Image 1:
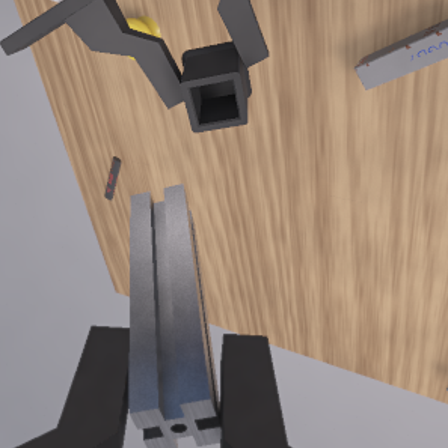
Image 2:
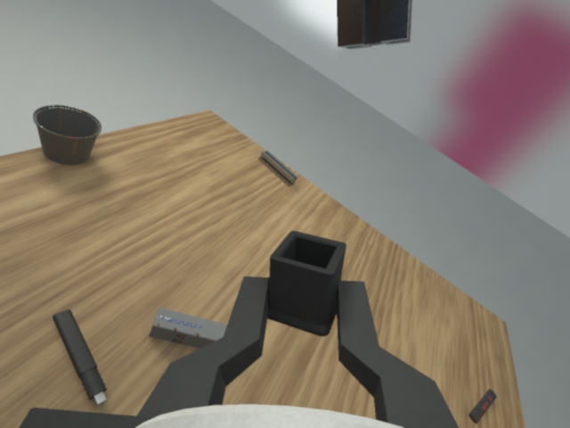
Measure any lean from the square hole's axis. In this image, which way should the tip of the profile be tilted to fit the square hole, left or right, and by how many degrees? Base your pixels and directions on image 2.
Left, 9 degrees
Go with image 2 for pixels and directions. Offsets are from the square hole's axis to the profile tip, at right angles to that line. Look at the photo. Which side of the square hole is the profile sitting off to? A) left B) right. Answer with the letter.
B
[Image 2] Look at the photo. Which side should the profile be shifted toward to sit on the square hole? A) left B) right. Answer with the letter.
A
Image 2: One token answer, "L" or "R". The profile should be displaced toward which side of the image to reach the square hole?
L
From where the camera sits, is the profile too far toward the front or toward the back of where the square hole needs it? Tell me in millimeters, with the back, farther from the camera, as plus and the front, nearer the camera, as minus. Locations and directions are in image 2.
-5.6 mm
